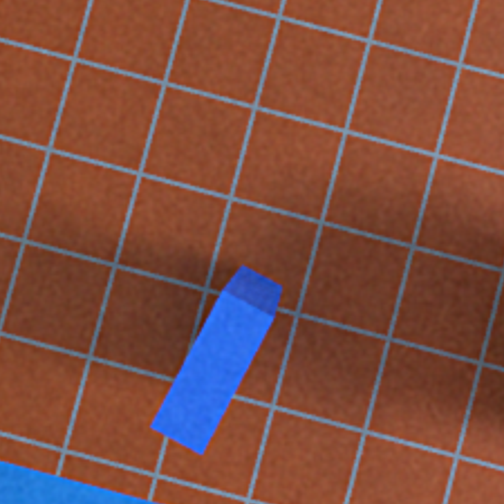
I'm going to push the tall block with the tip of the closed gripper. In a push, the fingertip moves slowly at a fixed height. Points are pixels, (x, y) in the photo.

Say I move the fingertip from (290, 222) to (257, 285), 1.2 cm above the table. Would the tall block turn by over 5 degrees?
No
